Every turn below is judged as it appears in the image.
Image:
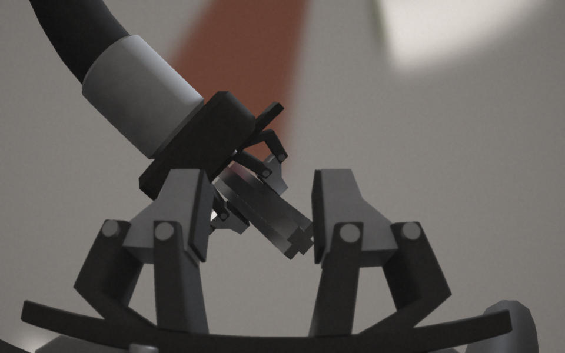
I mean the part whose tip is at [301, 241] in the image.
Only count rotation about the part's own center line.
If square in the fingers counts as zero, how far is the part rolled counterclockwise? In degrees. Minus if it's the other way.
-7.2
